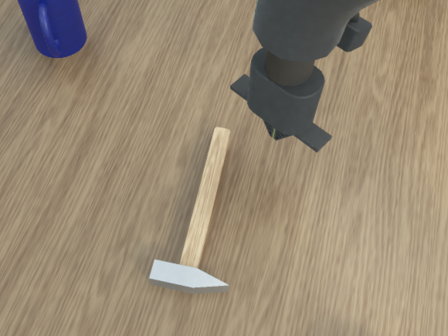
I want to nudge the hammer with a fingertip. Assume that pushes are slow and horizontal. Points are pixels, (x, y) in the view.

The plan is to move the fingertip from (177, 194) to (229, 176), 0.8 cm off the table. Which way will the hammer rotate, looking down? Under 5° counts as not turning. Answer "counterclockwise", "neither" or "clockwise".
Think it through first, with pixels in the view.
In the view, it goes mostly right.
The center of mass is at (186, 267).
The push's line passes above the center of mass.
Pushing right, above the center of mass, turns it clockwise.
Answer: clockwise
